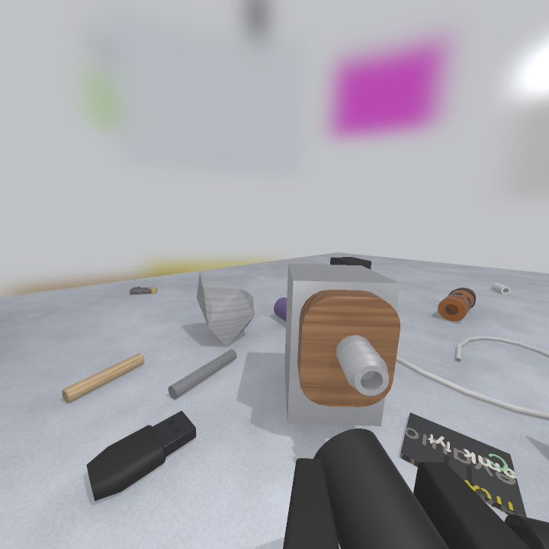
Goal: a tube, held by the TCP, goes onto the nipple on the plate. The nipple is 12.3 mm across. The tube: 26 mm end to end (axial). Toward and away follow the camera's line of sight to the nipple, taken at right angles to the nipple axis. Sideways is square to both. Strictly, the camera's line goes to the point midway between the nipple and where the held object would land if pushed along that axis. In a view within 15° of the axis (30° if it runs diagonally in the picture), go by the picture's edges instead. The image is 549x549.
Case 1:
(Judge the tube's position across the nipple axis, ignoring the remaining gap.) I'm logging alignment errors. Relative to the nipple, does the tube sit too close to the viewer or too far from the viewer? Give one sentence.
It sits too far from the viewer.
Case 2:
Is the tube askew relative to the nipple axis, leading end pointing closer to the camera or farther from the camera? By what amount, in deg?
16 degrees closer
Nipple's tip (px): (371, 380)
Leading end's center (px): (344, 453)
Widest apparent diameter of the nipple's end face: 35 px
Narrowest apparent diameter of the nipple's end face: 30 px
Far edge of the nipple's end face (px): (377, 394)
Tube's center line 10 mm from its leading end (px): (373, 510)
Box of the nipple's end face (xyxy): [354, 365, 389, 395]
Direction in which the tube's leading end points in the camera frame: [-0.25, -0.37, 0.90]
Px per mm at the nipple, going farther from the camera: 3.1
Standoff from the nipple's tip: 16.3 mm
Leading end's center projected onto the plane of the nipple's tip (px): (328, 399)
